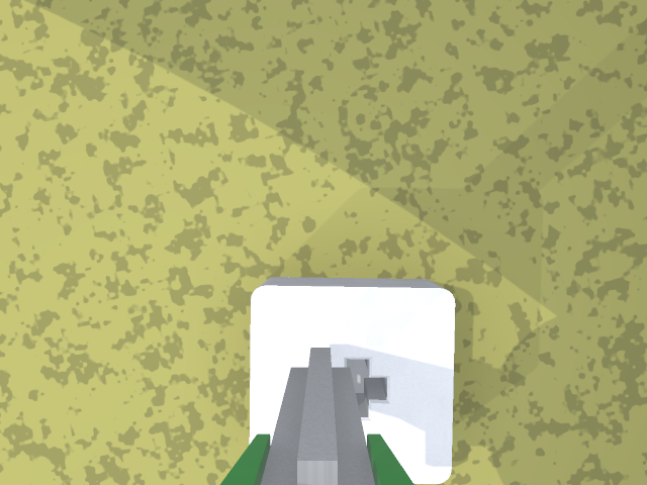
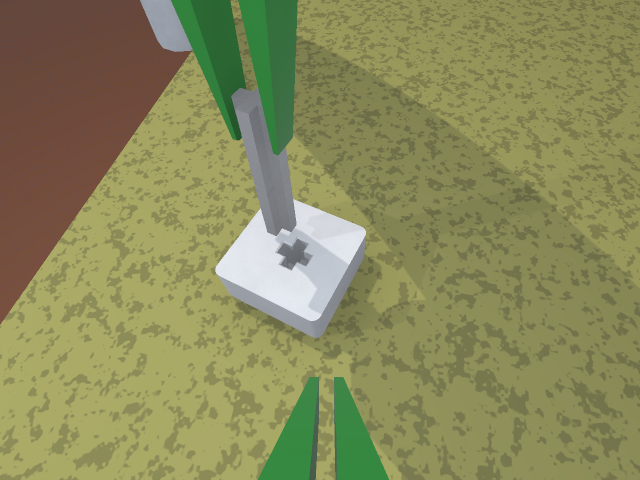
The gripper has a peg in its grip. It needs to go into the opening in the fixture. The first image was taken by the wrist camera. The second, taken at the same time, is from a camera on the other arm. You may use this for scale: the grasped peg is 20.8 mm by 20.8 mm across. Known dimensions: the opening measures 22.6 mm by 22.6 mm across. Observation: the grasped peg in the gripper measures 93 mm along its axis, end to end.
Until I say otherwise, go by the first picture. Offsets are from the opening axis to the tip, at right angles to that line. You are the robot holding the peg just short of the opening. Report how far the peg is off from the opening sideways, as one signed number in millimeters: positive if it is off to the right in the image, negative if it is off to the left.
-13.4 mm
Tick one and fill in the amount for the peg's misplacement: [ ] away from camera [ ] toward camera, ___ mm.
Toward camera, 10.0 mm
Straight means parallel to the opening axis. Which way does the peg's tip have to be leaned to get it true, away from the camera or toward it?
Toward
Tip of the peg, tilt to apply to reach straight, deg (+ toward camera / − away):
2°
